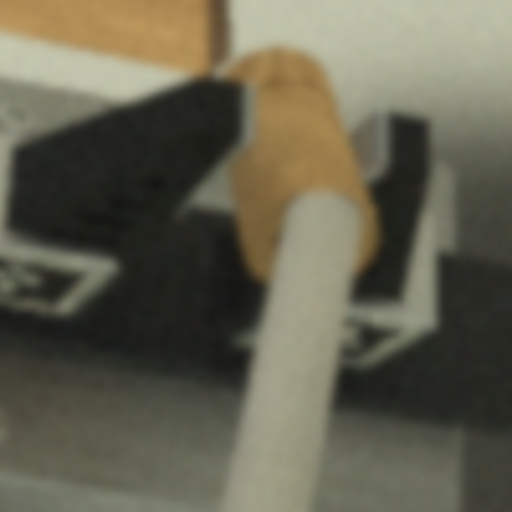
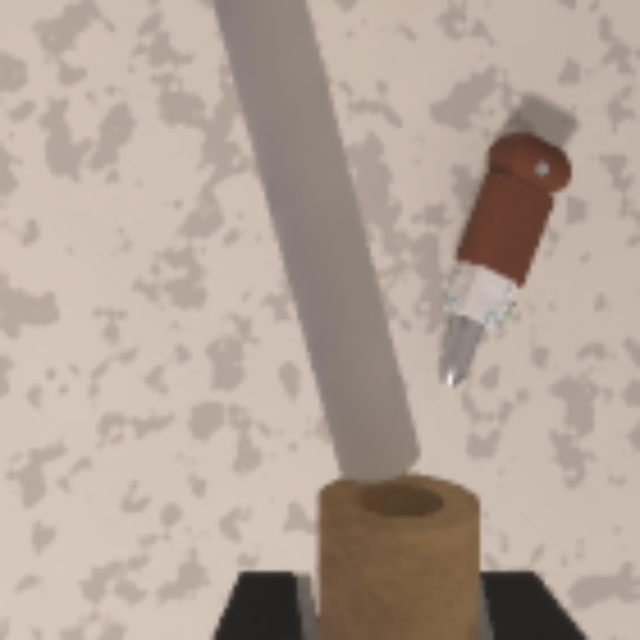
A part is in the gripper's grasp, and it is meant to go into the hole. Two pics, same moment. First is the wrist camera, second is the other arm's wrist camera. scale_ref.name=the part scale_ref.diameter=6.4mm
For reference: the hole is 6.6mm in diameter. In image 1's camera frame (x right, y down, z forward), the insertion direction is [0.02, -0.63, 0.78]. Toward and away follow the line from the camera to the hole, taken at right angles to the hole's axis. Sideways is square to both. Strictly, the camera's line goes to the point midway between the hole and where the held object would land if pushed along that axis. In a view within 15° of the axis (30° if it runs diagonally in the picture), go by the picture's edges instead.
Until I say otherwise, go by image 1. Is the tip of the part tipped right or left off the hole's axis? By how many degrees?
Right, 18°
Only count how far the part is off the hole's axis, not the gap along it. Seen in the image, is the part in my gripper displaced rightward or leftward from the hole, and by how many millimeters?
Rightward, 1.7 mm
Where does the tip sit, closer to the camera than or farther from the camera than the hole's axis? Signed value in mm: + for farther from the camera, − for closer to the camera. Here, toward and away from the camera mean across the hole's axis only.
-3.9
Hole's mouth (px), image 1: [311, 242]
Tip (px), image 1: [324, 217]
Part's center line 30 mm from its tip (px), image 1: [271, 479]
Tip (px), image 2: [379, 458]
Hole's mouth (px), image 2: [398, 500]
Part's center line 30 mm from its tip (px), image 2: [285, 99]
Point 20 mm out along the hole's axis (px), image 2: [401, 236]
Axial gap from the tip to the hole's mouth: 1.7 mm
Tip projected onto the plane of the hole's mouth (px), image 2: [378, 480]
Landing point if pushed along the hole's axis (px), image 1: [320, 205]
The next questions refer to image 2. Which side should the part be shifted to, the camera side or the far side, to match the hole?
The camera side, 4.0 mm.
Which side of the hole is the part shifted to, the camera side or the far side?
The far side, 4.0 mm.
